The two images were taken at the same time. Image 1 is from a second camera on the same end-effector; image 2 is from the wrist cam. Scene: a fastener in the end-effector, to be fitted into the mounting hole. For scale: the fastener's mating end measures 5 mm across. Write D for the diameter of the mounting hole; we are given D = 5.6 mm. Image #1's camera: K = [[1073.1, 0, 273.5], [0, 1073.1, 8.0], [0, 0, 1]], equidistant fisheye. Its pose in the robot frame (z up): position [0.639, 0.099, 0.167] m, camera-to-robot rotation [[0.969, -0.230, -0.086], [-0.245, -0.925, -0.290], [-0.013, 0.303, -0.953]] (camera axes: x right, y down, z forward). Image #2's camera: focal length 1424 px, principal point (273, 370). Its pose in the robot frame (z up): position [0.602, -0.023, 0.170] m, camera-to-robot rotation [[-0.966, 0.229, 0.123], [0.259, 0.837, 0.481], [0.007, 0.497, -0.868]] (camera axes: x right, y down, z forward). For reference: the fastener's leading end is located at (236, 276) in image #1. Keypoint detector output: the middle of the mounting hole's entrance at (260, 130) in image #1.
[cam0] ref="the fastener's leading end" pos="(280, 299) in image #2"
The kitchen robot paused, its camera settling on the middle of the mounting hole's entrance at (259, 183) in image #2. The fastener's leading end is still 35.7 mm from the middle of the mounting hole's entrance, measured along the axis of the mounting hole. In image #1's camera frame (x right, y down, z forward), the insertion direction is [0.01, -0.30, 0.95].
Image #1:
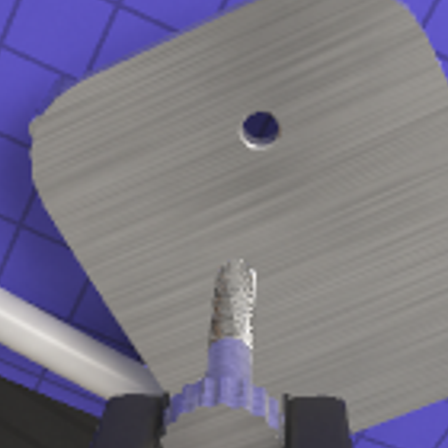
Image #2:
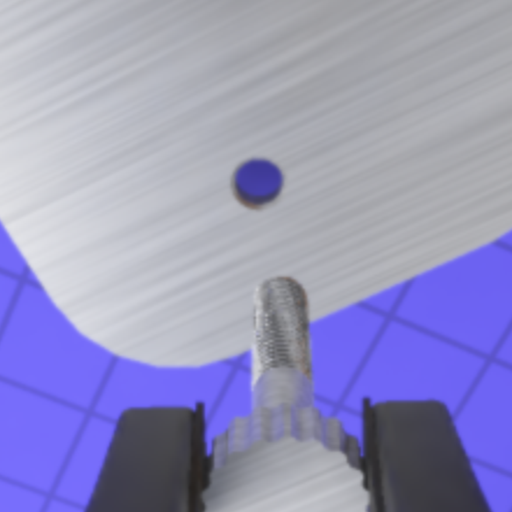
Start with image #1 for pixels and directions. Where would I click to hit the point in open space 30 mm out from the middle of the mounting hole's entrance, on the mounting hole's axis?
(254, 228)
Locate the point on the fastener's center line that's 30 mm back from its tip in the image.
(223, 435)
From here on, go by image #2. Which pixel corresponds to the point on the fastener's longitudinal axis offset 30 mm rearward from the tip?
(285, 488)
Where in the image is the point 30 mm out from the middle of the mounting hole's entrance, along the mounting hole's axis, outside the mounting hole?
(258, 304)
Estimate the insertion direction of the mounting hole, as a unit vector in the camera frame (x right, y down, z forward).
[-0.01, -0.50, 0.87]
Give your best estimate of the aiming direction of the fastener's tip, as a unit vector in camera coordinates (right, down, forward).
[-0.01, -0.50, 0.87]
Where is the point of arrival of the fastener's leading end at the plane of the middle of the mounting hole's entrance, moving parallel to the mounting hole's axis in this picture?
(276, 154)
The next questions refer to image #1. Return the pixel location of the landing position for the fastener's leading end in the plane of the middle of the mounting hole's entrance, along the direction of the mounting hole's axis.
(246, 151)
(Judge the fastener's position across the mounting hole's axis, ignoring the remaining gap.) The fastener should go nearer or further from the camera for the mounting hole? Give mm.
Nearer, 3.6 mm.
